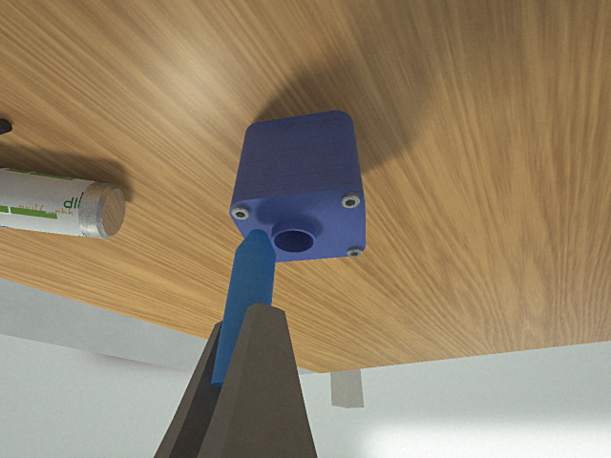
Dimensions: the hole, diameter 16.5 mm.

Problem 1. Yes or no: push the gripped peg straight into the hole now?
No. Move the gripped peg 14.5 mm to the right and 4.6 mm further from the camera. Then slide it straight in.
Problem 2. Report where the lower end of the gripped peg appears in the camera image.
[258, 233]
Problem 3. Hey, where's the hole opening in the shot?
[293, 242]
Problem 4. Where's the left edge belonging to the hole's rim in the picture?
[274, 240]
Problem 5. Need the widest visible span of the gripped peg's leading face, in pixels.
17
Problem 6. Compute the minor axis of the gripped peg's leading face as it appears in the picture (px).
9
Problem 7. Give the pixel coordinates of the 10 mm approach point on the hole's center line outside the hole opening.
[293, 263]
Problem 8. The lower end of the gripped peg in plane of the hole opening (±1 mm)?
yes
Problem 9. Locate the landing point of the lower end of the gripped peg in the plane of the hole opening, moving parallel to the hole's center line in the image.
[258, 233]
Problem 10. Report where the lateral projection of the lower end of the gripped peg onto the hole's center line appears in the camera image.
[293, 242]
